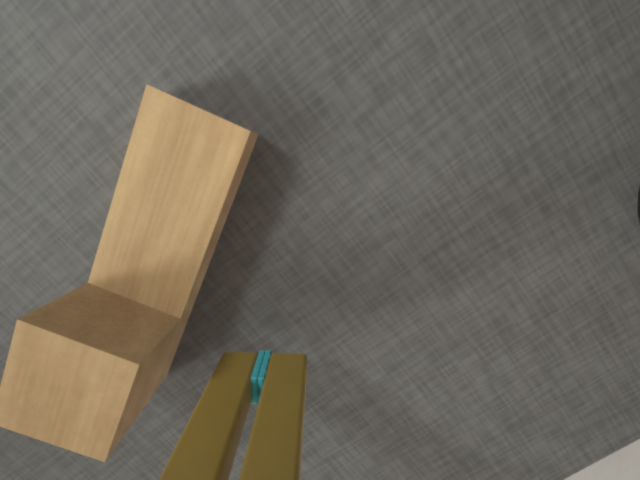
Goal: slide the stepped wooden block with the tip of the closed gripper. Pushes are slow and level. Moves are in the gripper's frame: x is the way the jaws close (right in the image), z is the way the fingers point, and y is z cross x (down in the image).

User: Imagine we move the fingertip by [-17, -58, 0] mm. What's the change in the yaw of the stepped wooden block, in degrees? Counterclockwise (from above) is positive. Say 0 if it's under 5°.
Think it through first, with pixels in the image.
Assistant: The push goes from [265, 361] to [206, 193].
In the image, it goes mostly up.
The center of mass is at [134, 296]. Projected to the push's height, it's at [141, 291].
The push's line passes right of the center of mass.
Pushing up, right of the center of mass, turns it counterclockwise.
Answer: 20
